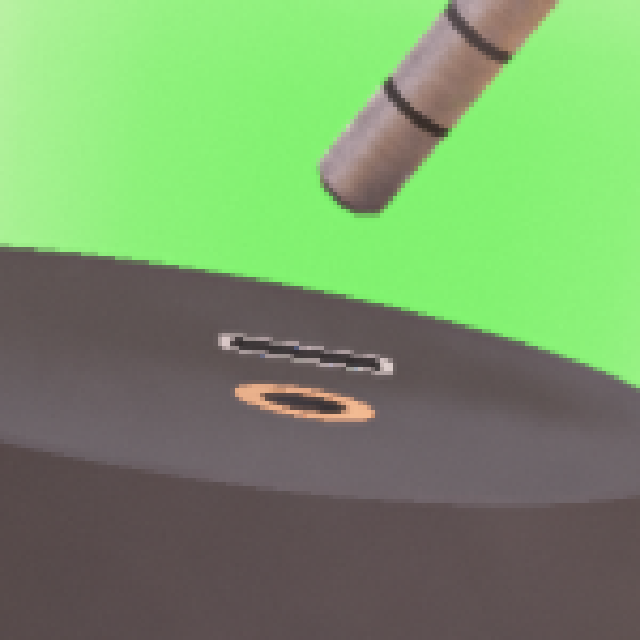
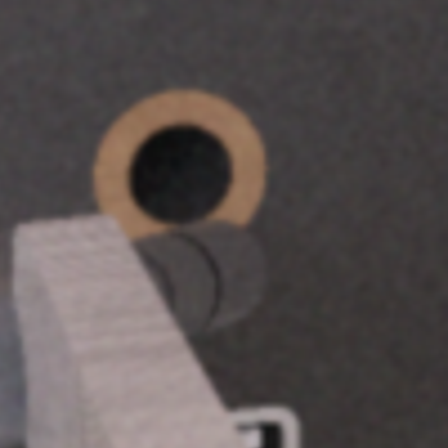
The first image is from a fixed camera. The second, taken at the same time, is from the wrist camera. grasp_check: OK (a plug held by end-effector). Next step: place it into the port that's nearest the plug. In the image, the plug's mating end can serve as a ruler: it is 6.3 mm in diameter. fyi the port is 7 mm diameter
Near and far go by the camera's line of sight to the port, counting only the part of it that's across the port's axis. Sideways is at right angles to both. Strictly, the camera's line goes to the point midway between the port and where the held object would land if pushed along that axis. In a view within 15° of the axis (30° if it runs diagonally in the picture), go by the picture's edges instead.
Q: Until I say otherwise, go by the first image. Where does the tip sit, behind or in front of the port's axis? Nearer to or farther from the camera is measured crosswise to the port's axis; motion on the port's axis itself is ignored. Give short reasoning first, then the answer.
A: The first image: tip at (342, 196), port at (304, 402)
The second image: tip at (221, 269), port at (180, 174)
Let g be the gap along the axis, d the offset away from the first image's camera, and s the offset to the right in the first image
s ≈ 0.2 mm
In the first image it looks 16.1 mm out along the axis: 0.98 g + 0.19 d = 16.1
In the second image it looks 6.1 mm out along the axis: 0.31 g + 0.83 d - 0.46 s = 6.1
Solving: g = 16.2 mm, d = 1.4 mm
Answer: behind
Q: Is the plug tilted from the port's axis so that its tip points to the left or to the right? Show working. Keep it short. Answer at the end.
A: Tip at (342, 196)
10 mm back along its center line: (423, 99)
If it were straight, that would be at (364, 66)
The difference has a component of 63.2 px to the right
At about 13.01 px/mm, that's 63.2 / 13.01 = 4.9 mm
Its tail end leans asin(4.9 / 10) = 29° that way, so its tip points to the left
Answer: left
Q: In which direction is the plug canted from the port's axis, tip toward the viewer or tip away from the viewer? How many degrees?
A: 12 degrees away
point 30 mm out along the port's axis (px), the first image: (371, 17)
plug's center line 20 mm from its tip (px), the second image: (97, 310)
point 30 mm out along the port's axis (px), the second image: (268, 320)
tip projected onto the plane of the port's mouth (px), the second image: (177, 195)
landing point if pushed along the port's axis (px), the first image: (307, 399)
